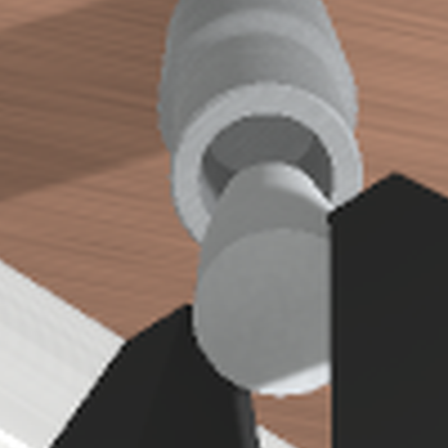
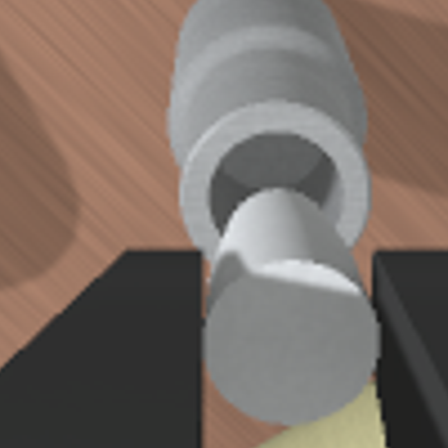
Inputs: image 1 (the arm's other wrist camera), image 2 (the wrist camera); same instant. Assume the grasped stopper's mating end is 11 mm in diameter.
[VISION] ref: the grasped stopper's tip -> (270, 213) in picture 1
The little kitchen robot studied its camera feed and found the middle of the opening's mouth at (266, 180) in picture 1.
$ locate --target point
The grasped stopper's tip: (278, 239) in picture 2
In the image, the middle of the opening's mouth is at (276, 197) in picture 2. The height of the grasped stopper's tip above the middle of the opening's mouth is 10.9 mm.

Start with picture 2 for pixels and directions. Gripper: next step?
It's lined up and straight, so push it straight in.
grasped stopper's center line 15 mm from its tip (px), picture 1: (277, 276)
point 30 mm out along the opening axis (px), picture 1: (280, 300)
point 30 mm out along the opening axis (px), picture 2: (290, 323)
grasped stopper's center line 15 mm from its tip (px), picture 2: (286, 305)
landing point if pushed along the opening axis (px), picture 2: (274, 200)
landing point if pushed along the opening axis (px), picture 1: (266, 176)

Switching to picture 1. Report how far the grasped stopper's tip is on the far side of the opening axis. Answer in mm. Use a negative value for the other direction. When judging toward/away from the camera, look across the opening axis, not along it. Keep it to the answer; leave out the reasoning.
-0.3
